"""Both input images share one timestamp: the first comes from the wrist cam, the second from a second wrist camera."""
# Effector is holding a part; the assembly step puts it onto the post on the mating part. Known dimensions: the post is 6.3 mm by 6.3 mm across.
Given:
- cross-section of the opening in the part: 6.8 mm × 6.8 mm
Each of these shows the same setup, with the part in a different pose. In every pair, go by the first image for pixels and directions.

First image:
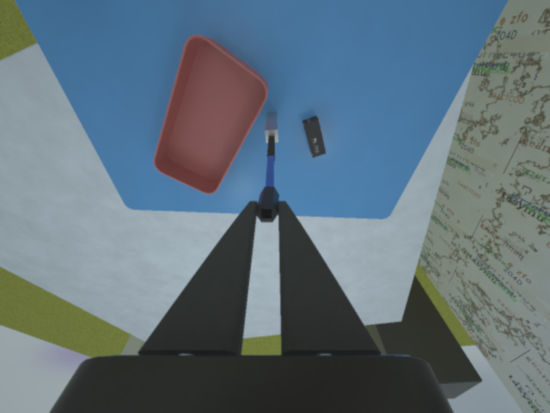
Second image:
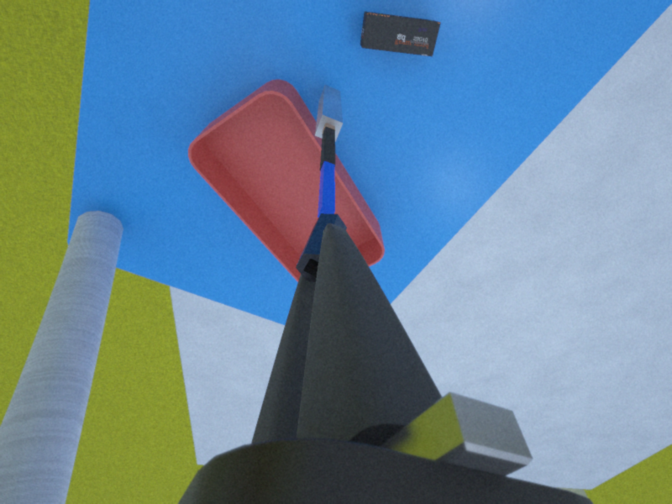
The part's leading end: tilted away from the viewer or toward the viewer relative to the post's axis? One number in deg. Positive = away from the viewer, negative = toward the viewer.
+10
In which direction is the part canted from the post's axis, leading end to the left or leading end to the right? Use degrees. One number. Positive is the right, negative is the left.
+3
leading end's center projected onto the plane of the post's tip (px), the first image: [269, 187]
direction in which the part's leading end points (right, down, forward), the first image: [0.04, -0.46, 0.89]

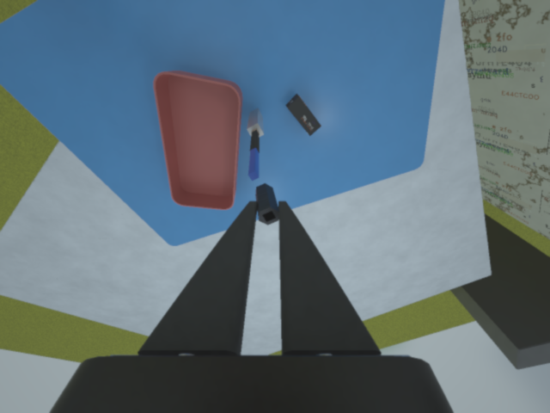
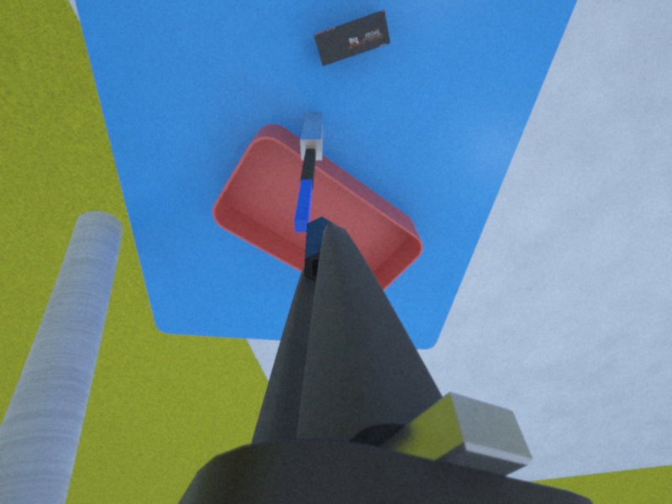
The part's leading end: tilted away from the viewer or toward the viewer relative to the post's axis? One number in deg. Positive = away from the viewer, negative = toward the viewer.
+1
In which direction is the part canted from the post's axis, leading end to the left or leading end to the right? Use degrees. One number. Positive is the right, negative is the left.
-5
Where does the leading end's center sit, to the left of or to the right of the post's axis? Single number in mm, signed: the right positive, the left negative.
+7.9
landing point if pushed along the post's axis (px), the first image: [263, 183]
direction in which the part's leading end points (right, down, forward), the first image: [-0.15, -0.58, 0.80]

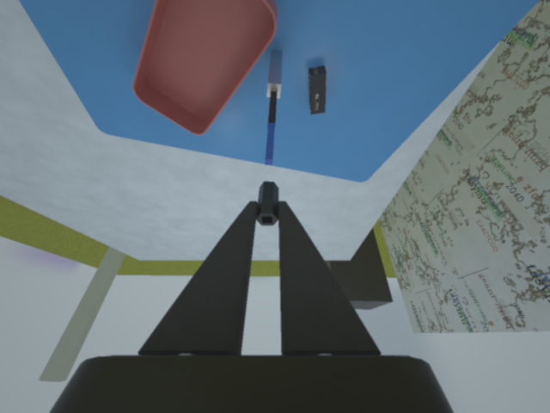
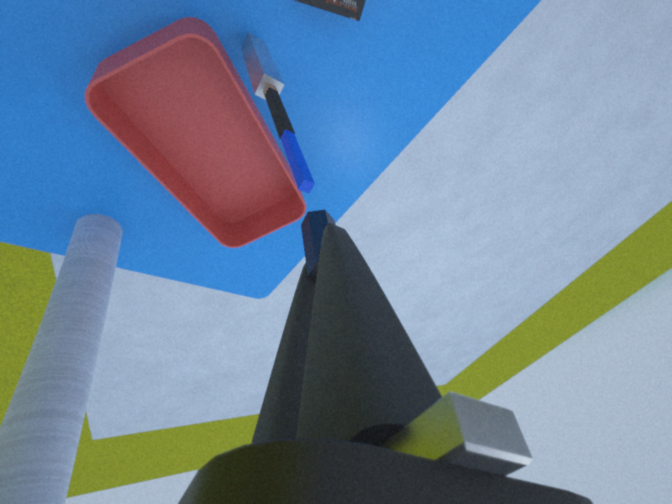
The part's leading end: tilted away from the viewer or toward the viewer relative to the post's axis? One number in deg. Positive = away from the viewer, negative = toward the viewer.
+9
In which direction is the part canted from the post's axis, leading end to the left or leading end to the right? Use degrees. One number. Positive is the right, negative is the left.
0
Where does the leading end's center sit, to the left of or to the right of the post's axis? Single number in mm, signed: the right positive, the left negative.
+1.6
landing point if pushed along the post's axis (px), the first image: [270, 159]
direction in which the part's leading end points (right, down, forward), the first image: [0.02, -0.74, 0.67]

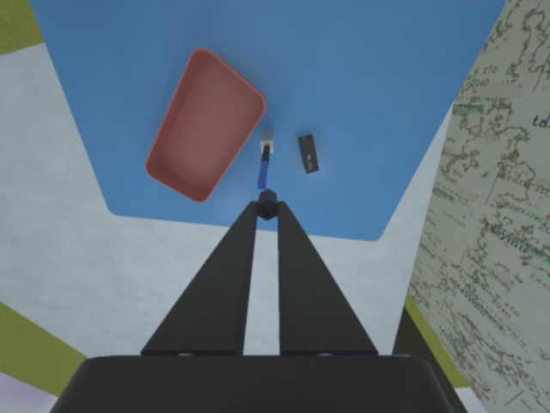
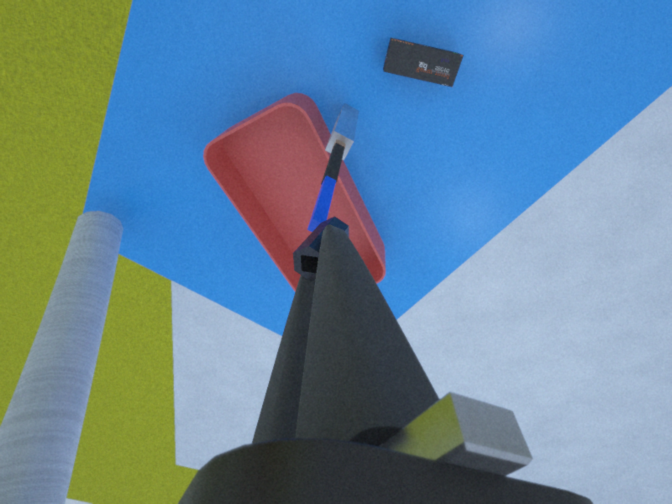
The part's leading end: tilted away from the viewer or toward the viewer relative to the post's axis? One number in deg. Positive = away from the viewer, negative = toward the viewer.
+14
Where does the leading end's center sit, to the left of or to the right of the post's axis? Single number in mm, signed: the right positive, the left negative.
+5.7
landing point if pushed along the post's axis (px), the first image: [268, 194]
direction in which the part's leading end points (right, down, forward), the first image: [-0.02, -0.30, 0.95]
